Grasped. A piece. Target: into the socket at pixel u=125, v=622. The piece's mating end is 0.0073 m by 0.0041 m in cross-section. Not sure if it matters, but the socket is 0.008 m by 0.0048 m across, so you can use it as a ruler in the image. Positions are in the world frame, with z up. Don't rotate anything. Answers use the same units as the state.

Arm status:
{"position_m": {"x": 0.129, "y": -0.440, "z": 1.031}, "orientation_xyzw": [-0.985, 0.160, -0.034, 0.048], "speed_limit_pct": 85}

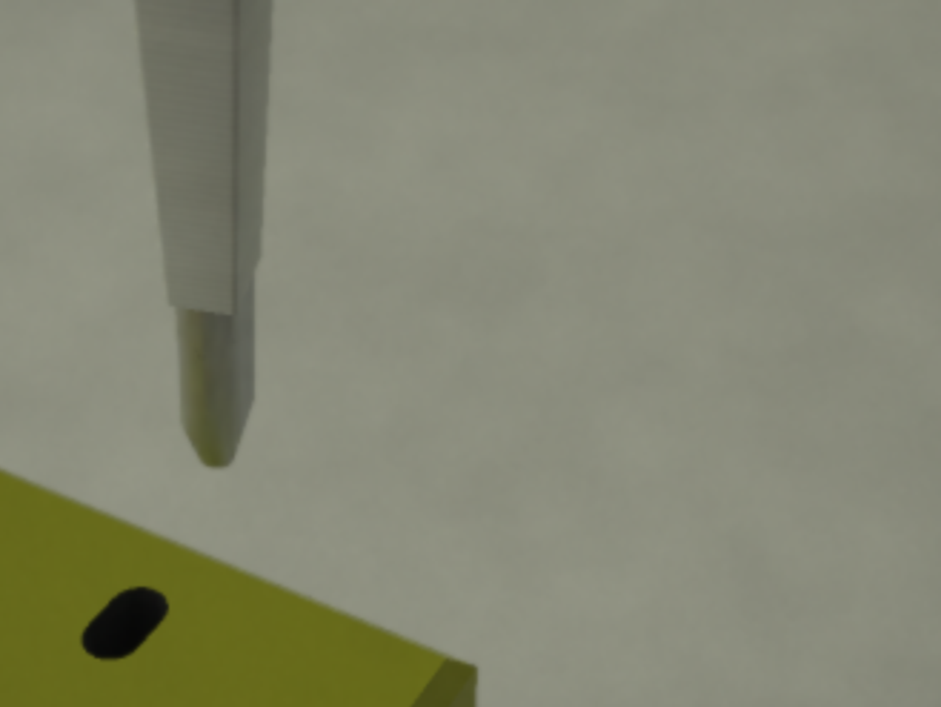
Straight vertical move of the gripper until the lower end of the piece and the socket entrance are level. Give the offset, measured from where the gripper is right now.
{"x": 0.000, "y": 0.000, "z": -0.017}

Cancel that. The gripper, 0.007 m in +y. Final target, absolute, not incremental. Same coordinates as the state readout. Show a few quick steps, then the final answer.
Now at {"x": 0.129, "y": -0.440, "z": 1.031}
Move by {"x": 0.000, "y": 0.007, "z": 0.000}
x: 0.129 + 0.000 = 0.129
y: -0.440 + 0.007 = -0.433
z: 1.031 + 0.000 = 1.031
Answer: {"x": 0.129, "y": -0.433, "z": 1.031}
